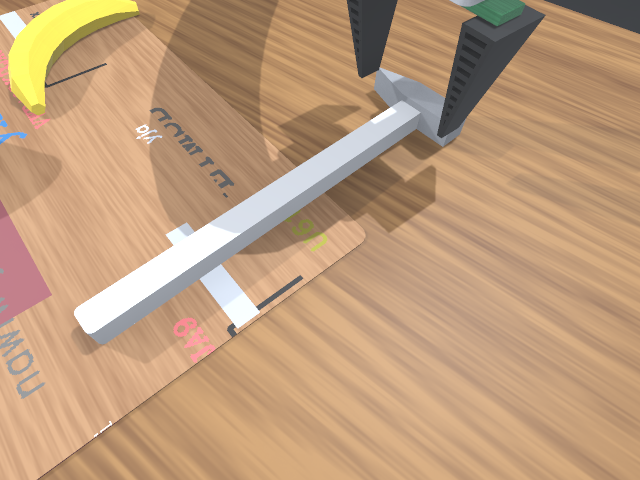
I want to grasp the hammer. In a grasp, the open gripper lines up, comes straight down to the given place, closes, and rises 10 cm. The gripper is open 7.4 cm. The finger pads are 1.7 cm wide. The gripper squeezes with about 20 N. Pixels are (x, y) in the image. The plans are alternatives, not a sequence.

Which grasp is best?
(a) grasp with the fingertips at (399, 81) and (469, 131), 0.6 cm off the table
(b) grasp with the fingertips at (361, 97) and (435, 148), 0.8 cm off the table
(b)

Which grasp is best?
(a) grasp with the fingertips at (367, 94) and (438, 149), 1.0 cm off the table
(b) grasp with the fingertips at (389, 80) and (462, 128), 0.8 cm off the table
(a)

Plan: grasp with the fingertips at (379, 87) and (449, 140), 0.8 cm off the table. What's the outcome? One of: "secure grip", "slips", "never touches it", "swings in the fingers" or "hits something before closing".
hits something before closing

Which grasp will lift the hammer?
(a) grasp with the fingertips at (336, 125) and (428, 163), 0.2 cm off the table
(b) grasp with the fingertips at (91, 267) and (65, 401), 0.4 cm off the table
(a)

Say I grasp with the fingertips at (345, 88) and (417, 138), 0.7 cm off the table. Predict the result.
It's held firmly, and lifts cleanly.
